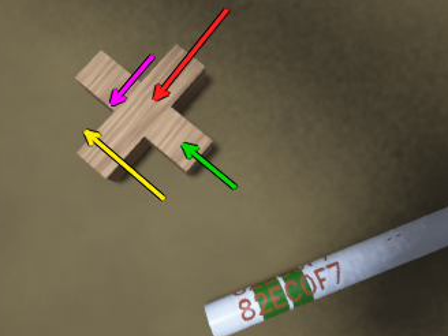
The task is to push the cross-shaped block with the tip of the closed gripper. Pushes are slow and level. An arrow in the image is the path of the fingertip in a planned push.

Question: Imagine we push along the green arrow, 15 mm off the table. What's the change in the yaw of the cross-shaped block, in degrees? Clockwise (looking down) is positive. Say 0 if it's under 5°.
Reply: 0
